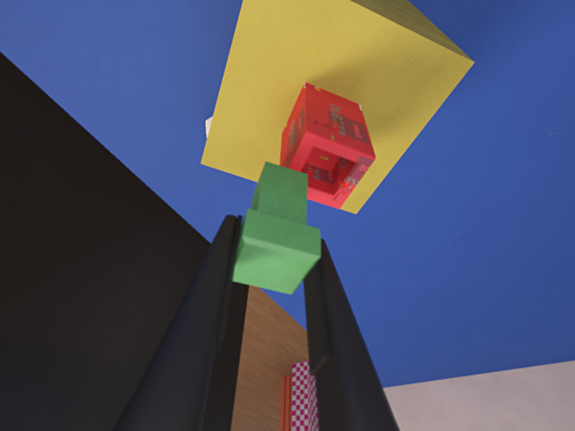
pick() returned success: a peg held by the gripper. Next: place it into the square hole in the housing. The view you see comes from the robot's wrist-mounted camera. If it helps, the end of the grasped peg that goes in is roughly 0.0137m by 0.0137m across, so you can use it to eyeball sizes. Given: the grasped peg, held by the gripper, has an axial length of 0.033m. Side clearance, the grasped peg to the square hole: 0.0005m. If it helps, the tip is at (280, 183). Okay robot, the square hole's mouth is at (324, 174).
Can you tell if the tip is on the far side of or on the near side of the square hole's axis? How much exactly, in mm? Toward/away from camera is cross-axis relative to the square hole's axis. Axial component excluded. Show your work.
Tip at (280, 183), square hole at (324, 174)
Gap along the axis ≈ 2.8 mm
Pushed straight in, it lands at (280, 178)
Its miss has a component of 2.8 px to the far side
Scale that way ≈ 2.48 px/mm
Offset = 2.8 / 2.48 = 1.1 mm
Final answer: far side, 1.1 mm
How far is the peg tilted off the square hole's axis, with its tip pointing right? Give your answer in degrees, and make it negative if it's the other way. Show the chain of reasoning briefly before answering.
Tip at (280, 183)
30 mm back along its center line: (271, 261)
If it were straight, that would be at (274, 258)
The difference has a component of 4.3 px left
At about 3.93 px/mm, that's 4.3 / 3.93 = 1.1 mm
Its rear end leans asin(1.1 / 30) = 2° that way, so its tip points right
Final answer: 2
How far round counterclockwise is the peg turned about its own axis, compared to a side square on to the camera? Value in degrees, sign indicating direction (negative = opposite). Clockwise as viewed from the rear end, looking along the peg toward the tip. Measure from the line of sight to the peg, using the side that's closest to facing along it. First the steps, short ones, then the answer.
Across its tip, its midline runs from (259, 177) to (300, 189)
Square to the camera, that would run from (258, 181) to (301, 186)
So it's rolled about 13° clockwise
Final answer: -13
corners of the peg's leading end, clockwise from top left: (265, 161), (307, 174), (292, 203), (253, 192)
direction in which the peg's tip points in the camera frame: [0.07, -0.73, 0.68]
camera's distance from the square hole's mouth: 10.5 cm
